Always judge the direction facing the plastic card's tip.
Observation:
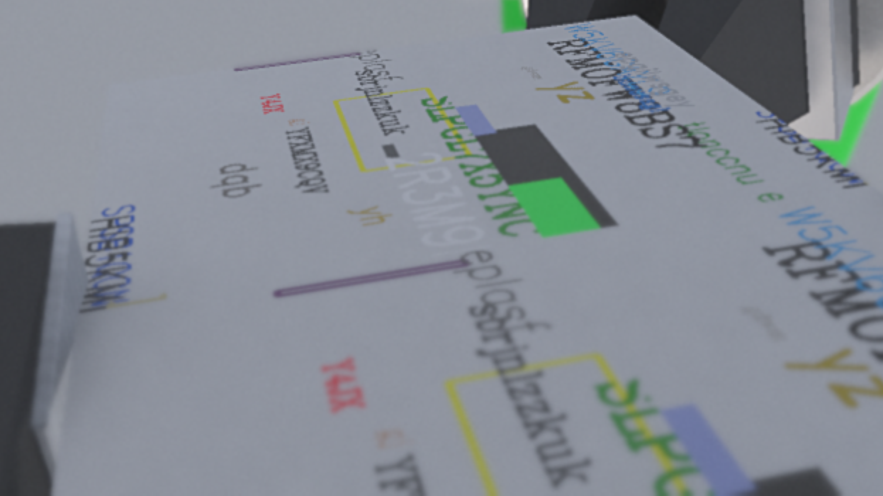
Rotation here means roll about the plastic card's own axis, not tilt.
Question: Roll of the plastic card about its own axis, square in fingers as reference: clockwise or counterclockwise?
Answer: clockwise
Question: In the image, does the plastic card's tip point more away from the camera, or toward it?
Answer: away
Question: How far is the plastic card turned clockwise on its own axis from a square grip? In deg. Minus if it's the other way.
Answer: 5
